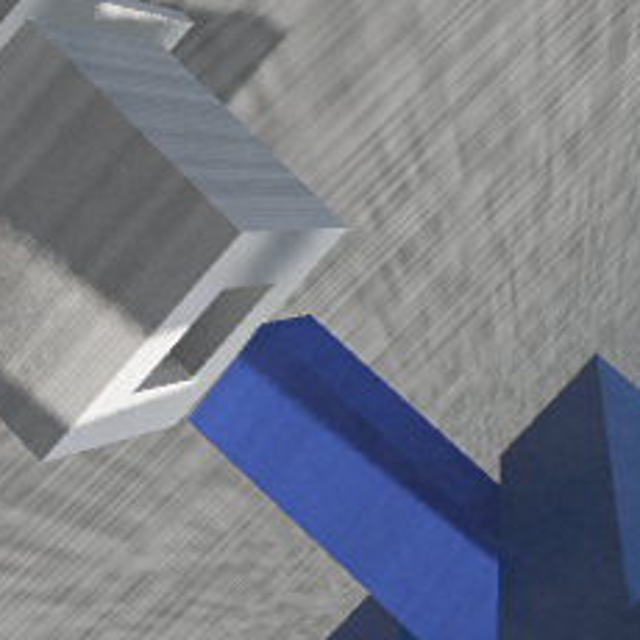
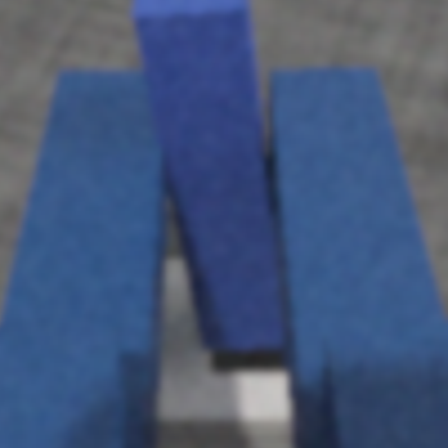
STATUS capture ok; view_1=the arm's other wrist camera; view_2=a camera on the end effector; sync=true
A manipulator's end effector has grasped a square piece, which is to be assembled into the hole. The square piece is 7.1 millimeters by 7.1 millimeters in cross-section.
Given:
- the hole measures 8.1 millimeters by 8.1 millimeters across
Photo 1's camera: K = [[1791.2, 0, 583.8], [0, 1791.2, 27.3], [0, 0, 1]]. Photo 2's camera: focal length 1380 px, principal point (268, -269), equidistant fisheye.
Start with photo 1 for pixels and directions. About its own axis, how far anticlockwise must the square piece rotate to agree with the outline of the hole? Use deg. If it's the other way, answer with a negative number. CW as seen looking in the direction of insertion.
-2
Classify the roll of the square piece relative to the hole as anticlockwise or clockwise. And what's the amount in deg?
anticlockwise, 2°
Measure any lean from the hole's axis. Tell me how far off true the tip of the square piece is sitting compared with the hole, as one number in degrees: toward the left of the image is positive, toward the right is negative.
3°
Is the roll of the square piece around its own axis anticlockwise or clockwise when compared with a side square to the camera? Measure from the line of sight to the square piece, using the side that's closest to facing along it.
anticlockwise
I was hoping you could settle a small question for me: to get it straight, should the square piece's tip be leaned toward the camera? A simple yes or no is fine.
Yes
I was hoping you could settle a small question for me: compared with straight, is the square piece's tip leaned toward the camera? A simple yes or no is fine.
No
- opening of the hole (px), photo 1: (205, 336)
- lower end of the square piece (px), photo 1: (250, 365)
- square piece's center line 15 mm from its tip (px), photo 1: (439, 539)
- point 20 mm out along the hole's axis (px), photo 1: (446, 583)
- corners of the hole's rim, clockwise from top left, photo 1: (222, 289), (276, 282), (190, 380), (130, 394)
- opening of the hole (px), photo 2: (250, 336)
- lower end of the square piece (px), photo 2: (243, 314)
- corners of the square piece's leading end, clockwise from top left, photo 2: (201, 283), (282, 278), (286, 345), (202, 351)
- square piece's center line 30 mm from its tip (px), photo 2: (206, 87)
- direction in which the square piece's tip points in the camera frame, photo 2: [0.07, 0.83, 0.55]
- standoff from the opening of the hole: 3.1 mm
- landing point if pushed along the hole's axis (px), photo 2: (244, 333)
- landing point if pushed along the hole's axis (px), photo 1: (214, 328)
